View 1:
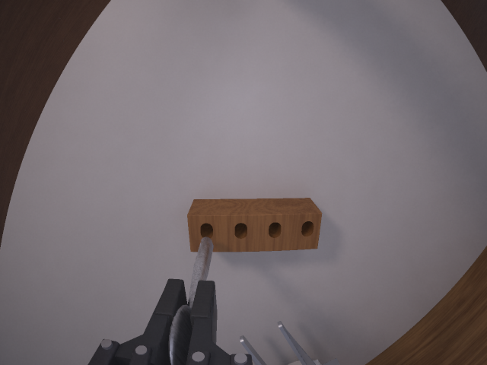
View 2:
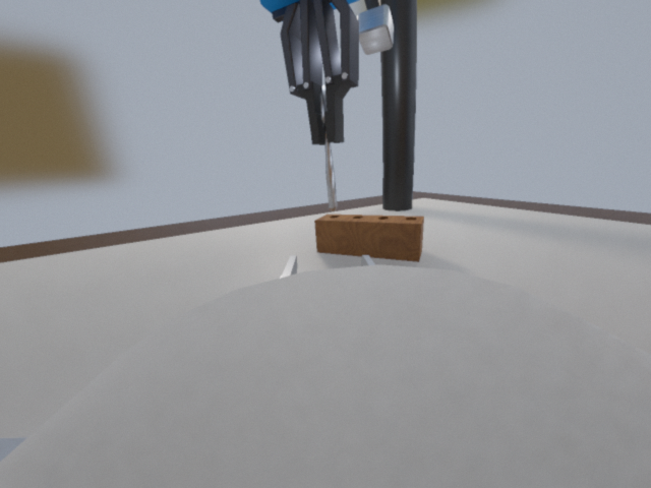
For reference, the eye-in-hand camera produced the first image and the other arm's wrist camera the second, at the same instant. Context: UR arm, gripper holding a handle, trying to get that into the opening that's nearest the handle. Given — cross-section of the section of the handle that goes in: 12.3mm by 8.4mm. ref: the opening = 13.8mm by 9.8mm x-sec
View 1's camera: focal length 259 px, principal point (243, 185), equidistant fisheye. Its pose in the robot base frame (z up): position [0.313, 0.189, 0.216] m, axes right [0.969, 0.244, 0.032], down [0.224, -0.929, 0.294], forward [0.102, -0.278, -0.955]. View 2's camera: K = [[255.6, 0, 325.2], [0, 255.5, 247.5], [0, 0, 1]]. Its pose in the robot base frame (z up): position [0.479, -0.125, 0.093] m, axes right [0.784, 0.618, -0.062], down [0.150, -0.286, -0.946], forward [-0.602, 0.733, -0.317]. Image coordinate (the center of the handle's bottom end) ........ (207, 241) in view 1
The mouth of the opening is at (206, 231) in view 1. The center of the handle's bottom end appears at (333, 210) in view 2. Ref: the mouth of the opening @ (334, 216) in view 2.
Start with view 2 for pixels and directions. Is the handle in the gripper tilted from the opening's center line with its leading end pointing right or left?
Right

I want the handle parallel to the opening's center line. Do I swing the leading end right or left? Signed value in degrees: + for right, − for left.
-2

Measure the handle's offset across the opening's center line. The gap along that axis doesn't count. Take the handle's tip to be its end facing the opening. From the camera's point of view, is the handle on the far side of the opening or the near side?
The near side

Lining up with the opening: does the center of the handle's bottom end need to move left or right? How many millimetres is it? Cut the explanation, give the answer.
0.7 mm right

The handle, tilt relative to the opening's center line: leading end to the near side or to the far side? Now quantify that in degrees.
1 degree to the near side

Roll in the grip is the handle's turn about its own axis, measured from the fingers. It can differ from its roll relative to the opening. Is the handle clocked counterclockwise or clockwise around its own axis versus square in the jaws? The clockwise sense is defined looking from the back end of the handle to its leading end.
Counterclockwise

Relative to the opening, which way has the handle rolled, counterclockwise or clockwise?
Counterclockwise
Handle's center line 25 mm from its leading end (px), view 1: (203, 259)
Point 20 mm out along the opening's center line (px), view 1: (204, 243)
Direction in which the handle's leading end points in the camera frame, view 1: [0.00, -0.29, 0.96]
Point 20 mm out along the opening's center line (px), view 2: (333, 198)
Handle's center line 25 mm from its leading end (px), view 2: (331, 186)
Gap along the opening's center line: 7.5 mm
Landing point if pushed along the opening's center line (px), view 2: (333, 217)
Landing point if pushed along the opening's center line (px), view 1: (208, 236)

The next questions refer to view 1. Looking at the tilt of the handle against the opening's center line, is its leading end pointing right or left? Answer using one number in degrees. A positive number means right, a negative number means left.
2

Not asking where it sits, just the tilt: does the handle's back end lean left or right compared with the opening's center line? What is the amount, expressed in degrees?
2 degrees left

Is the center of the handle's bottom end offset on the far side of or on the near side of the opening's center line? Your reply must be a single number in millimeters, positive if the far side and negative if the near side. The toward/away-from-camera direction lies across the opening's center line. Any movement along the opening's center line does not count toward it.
4.6

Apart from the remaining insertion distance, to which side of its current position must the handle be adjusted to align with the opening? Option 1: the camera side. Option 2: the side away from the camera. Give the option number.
1
